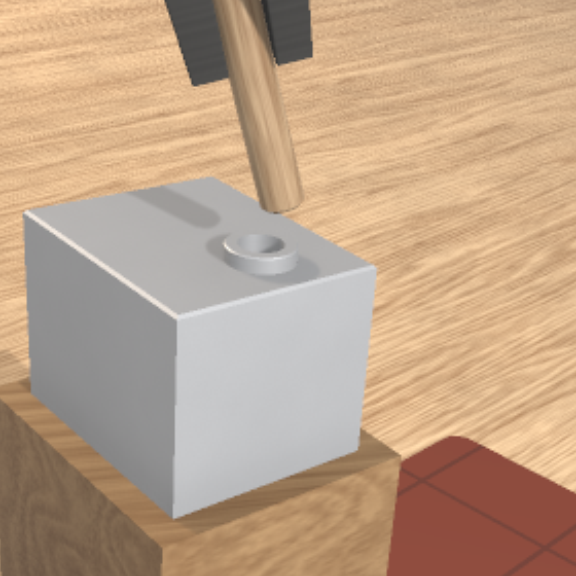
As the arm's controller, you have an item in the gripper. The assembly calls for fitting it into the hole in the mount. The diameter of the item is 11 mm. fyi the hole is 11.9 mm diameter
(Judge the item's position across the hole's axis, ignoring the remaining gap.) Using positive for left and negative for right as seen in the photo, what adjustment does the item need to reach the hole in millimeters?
+5 mm
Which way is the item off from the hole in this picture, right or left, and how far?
Right, 5 mm
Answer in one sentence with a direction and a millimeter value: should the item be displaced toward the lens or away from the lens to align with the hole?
It should be displaced 2 mm away from the lens.
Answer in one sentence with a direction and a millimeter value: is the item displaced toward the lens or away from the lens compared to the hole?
It is displaced 2 mm toward the lens.
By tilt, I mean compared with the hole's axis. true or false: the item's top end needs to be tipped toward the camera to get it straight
false
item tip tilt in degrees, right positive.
15
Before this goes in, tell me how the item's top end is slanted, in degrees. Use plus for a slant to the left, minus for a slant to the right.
+15°
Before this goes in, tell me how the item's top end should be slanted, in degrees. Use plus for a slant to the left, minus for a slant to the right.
-15°
